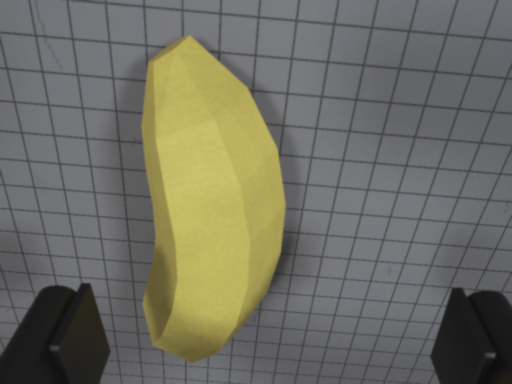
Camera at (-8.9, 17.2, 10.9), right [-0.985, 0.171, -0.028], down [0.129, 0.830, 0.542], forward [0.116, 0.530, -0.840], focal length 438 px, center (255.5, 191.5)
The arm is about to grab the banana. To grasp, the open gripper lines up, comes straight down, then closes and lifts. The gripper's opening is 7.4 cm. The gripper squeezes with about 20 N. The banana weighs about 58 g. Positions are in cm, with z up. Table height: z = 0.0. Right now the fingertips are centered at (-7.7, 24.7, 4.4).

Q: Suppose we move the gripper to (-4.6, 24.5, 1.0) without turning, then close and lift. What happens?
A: It's held firmly, and lifts cleanly.
